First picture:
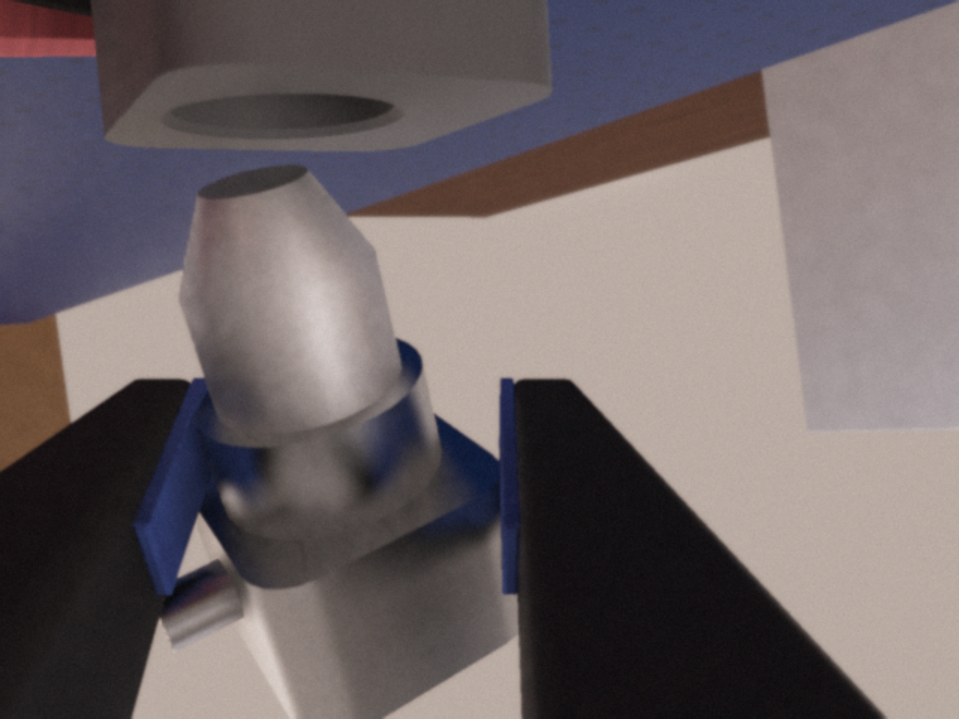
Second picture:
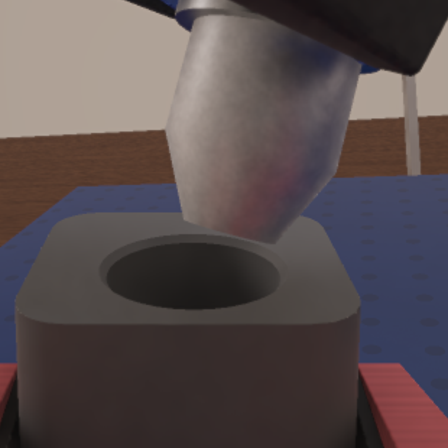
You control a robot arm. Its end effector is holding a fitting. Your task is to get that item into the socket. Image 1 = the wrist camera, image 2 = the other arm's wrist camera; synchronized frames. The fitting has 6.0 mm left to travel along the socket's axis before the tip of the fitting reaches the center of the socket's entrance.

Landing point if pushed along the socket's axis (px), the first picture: (248, 126)
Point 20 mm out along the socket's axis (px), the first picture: (300, 305)
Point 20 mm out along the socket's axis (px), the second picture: (193, 122)
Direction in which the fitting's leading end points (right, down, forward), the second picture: [-0.26, 0.96, -0.12]
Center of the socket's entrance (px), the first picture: (285, 119)
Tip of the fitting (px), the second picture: (229, 231)
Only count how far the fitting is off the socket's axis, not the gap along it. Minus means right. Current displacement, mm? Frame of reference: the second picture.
-4.7 mm
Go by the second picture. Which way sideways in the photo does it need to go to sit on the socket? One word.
left
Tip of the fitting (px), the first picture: (253, 181)
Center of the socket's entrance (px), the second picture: (193, 267)
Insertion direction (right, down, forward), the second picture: [0.00, 0.99, 0.16]
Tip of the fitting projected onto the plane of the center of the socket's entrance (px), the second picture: (228, 275)
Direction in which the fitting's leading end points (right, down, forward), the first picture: [-0.16, -0.88, -0.44]
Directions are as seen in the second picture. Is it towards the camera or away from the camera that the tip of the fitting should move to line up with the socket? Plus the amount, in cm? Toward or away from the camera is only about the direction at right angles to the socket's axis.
Away, 0.25 cm
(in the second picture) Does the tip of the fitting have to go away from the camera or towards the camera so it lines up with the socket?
Away
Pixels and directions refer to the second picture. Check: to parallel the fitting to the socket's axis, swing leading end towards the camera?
No
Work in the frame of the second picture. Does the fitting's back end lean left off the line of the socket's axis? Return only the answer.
No
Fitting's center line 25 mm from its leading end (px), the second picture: (275, 49)
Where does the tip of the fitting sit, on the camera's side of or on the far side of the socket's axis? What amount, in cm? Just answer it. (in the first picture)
Far side, 0.36 cm
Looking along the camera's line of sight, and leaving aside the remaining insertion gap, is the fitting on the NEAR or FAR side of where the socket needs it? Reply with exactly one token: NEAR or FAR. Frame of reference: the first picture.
FAR
